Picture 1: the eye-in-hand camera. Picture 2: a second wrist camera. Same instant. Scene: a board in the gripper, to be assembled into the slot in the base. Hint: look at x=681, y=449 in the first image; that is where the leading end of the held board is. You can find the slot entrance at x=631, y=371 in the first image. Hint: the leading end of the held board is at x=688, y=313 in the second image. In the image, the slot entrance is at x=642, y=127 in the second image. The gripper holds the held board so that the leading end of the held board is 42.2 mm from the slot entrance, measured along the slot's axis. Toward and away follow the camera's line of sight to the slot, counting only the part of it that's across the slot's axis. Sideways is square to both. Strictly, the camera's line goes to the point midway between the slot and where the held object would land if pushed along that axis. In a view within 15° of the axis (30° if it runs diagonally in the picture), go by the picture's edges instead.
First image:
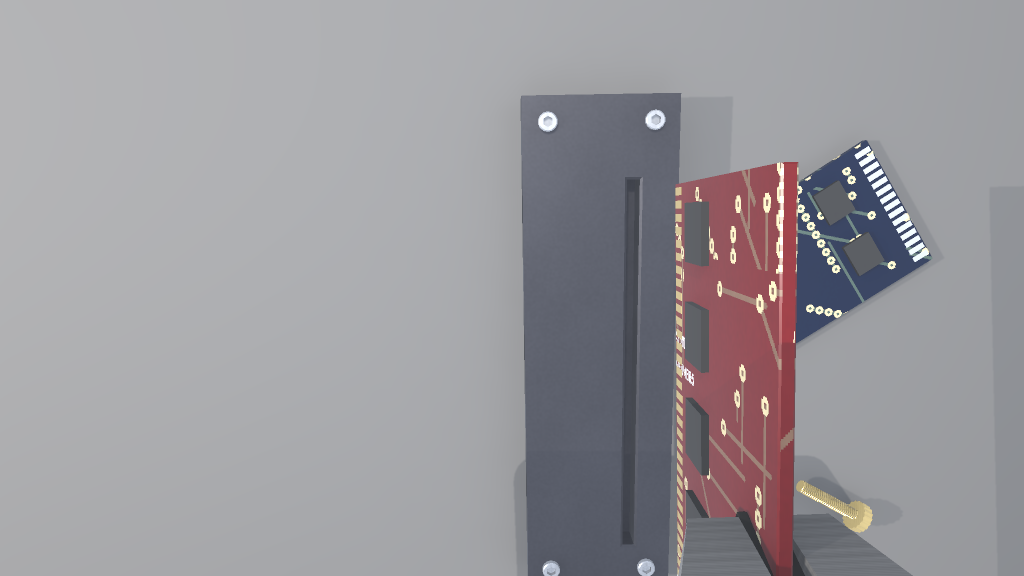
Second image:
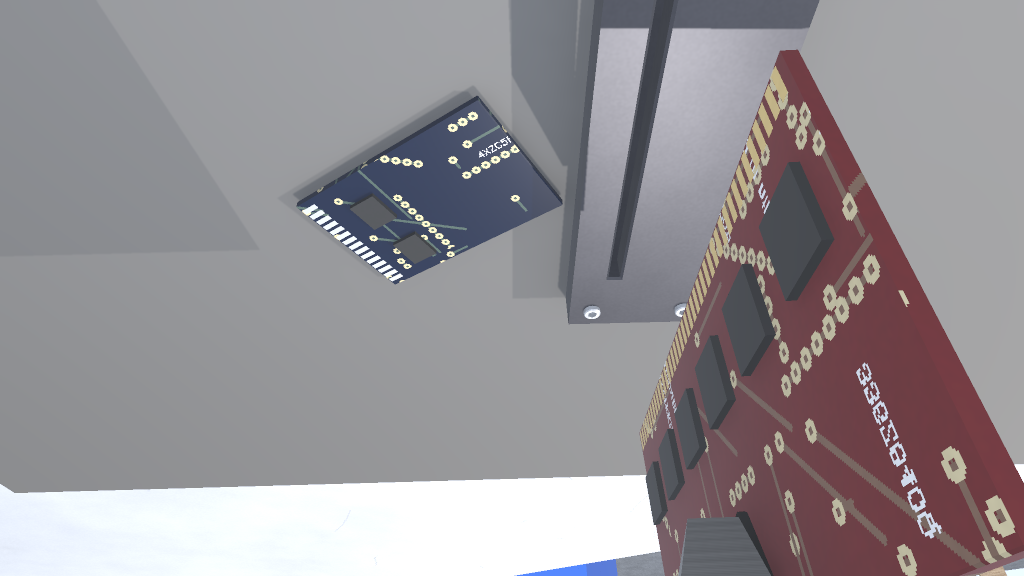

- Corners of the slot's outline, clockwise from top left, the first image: x=627, y=184, x=640, y=183, x=634, y=541, x=622, y=542
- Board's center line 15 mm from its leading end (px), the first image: x=707, y=488
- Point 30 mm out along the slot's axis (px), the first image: x=662, y=422
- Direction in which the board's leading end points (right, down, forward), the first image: [0.02, -0.11, 0.99]
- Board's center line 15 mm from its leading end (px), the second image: x=713, y=411
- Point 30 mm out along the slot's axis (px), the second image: x=673, y=247
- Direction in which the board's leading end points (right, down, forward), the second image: [-0.05, -0.81, 0.58]
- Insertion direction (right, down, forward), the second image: [-0.03, -0.77, 0.63]
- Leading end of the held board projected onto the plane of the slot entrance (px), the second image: x=641, y=128
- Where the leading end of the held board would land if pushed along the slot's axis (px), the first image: x=631, y=370
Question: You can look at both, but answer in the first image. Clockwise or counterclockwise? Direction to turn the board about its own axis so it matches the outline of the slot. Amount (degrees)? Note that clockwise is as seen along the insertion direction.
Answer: 1° clockwise
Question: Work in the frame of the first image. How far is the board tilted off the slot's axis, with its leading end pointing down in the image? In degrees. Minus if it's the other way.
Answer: 4
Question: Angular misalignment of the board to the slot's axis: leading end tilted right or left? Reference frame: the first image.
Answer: Right
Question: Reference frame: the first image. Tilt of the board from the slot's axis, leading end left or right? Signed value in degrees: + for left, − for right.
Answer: -2
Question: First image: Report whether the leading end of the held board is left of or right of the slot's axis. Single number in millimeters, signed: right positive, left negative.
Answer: 0
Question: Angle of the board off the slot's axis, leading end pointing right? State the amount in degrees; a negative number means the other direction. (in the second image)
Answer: 0
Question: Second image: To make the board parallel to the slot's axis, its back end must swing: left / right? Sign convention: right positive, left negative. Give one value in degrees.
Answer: 0
